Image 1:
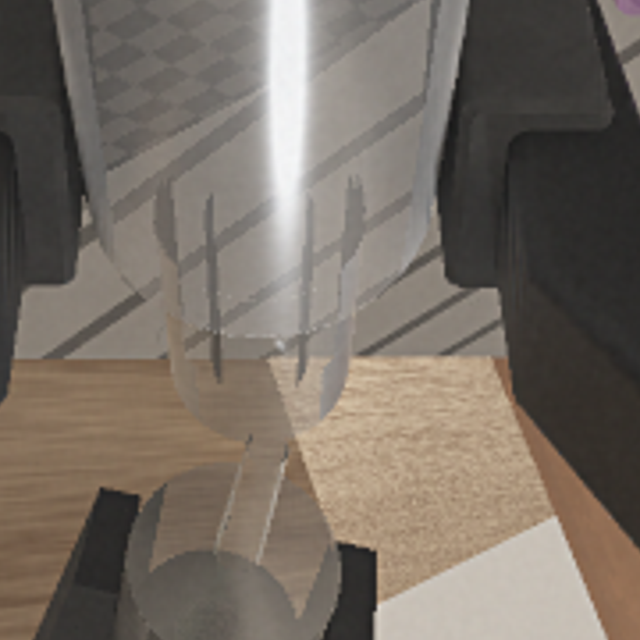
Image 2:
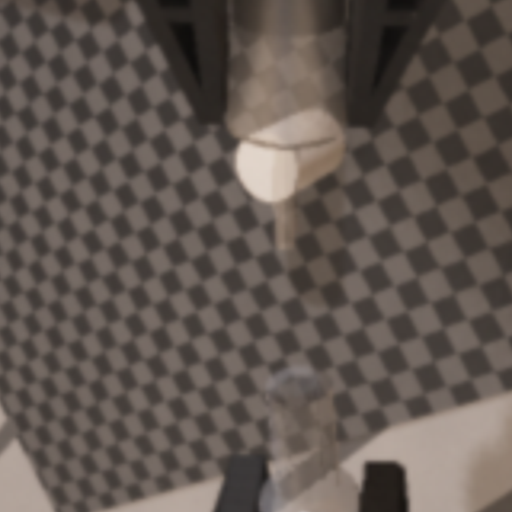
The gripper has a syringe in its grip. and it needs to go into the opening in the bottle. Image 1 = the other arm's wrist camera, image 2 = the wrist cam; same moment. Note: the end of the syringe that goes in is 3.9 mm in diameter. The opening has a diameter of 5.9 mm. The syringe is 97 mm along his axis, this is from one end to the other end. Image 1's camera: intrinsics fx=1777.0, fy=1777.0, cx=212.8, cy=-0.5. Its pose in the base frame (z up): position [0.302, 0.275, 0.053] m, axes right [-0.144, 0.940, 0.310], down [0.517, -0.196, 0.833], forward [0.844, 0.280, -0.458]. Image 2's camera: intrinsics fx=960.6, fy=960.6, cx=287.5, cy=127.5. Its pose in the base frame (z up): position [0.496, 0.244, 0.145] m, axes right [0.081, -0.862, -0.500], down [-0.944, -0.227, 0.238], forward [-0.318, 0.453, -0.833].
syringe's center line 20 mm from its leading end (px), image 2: (286, 132)
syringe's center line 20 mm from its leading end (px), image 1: (236, 554)
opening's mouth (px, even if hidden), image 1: (259, 357)
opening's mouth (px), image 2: (298, 385)
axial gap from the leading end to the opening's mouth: 24.3 mm
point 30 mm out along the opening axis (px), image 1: (259, 517)
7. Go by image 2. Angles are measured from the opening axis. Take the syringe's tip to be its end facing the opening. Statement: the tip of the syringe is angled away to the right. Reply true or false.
false
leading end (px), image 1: (268, 447)
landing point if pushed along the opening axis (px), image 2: (298, 373)
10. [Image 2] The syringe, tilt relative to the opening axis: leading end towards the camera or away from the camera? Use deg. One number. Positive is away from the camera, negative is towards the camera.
7
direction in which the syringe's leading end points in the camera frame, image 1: [0.11, -0.63, -0.77]
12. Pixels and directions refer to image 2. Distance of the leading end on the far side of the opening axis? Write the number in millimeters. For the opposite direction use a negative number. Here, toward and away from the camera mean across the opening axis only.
3.4
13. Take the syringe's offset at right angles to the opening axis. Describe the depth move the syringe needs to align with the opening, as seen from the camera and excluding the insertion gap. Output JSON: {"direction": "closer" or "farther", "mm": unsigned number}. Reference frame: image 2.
{"direction": "closer", "mm": 3.4}
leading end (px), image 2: (284, 244)
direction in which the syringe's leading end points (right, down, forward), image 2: [-0.02, 0.90, 0.44]
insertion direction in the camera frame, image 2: [0.09, 0.94, 0.34]
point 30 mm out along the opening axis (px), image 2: (281, 221)
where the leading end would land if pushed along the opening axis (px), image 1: (269, 307)
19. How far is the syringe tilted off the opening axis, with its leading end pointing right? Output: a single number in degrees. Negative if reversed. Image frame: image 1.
7
